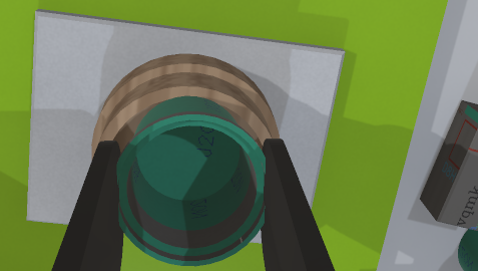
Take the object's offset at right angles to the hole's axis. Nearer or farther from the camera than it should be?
nearer
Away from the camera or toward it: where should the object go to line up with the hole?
Away from it
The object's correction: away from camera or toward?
Away from the camera.
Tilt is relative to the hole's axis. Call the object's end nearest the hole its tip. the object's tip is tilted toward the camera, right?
no
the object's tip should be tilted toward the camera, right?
yes
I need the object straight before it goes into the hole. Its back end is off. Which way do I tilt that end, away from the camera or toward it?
Away from the camera.
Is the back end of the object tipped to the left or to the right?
right
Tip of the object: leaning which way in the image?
Left
